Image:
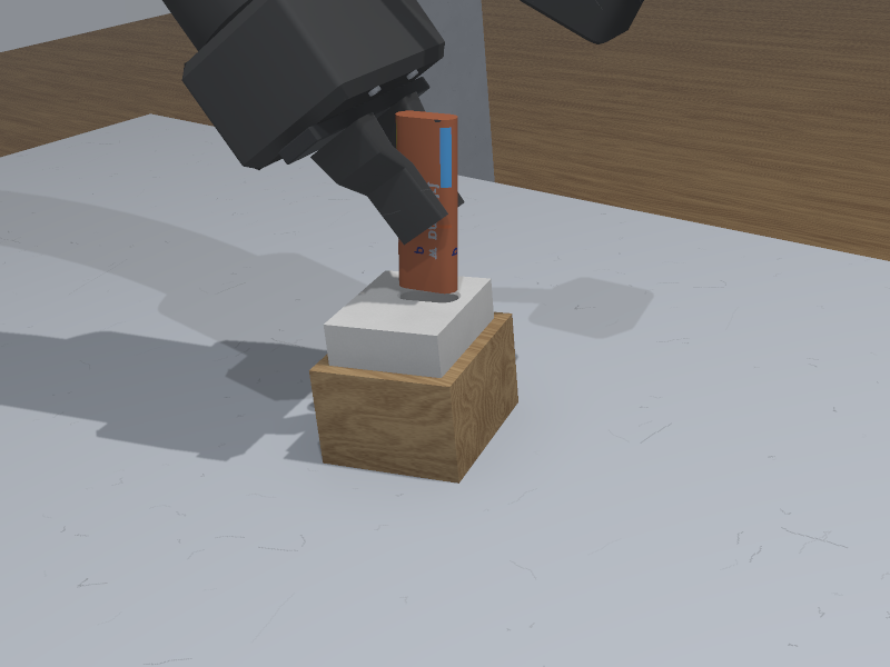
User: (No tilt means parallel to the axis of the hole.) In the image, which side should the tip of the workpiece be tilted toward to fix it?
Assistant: Right
